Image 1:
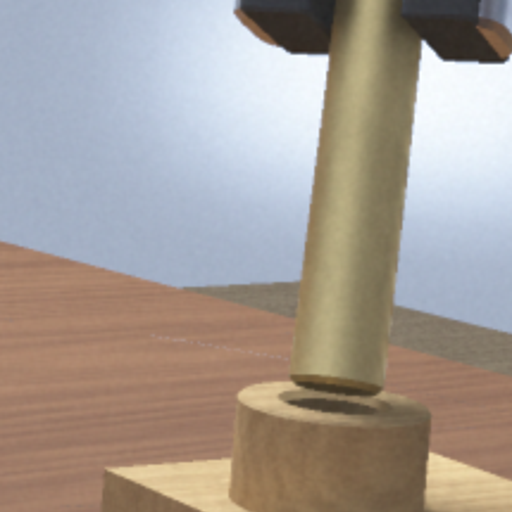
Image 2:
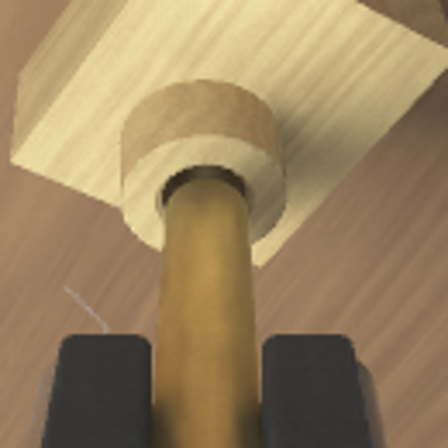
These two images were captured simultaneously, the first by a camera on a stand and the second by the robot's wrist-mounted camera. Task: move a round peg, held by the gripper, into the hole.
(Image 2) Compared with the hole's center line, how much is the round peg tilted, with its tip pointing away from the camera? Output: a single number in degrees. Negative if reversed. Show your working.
If it were straight, the round peg would be seen about 45° from end-on
It's seen about 28° from end-on
Its rear end leans 45 - 28 = 17° towards the camera, so its tip points away from the camera
So: +17
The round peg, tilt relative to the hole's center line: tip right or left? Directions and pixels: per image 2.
right
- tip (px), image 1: (335, 389)
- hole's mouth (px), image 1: (334, 401)
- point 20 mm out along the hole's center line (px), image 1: (348, 239)
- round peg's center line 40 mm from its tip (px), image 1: (372, 75)
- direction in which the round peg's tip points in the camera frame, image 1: [-0.14, 0.93, -0.33]
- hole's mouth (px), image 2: (204, 201)
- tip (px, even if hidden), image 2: (206, 213)
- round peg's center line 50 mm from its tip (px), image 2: (206, 442)
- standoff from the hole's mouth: 1.7 mm
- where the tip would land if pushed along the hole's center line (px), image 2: (206, 205)
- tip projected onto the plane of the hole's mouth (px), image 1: (334, 403)
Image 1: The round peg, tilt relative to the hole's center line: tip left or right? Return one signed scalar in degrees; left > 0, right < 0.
+2
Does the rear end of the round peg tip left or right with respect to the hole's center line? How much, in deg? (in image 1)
right, 2°
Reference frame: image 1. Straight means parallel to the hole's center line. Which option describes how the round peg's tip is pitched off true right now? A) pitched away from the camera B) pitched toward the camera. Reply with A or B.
B
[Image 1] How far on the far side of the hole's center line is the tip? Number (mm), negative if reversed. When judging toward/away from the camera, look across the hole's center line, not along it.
-0.9
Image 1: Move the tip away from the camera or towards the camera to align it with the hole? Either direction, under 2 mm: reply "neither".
neither
